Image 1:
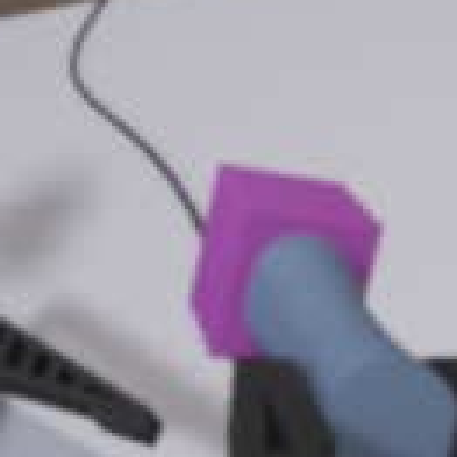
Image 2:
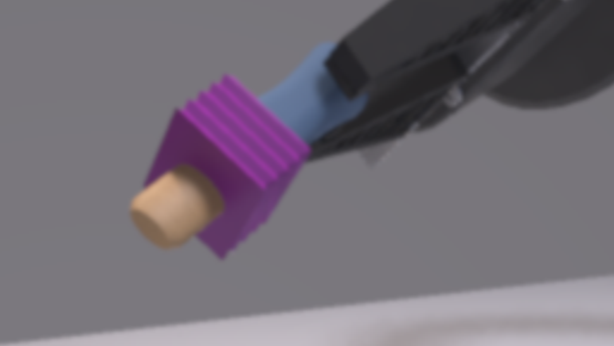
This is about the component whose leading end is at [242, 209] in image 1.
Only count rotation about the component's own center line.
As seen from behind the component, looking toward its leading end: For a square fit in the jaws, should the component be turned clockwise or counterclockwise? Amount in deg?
counterclockwise, 9 deg

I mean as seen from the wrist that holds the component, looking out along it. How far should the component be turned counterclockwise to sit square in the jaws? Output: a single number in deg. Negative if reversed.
9
